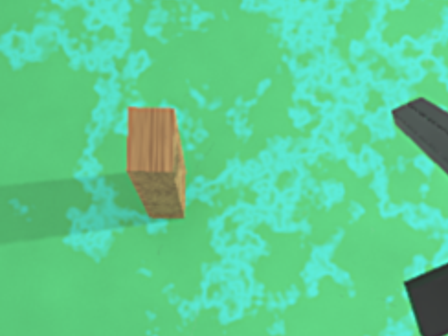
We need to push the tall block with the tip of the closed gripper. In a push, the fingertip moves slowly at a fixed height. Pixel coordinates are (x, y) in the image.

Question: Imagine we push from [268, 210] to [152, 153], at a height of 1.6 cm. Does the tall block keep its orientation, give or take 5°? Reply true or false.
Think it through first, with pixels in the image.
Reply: In the image, it goes mostly left.
The center of mass is at [160, 170]. Projected to the push's height, it's at [165, 188].
The push's line passes above the center of mass.
Pushing left, above the center of mass, turns it counterclockwise.
Answer: false
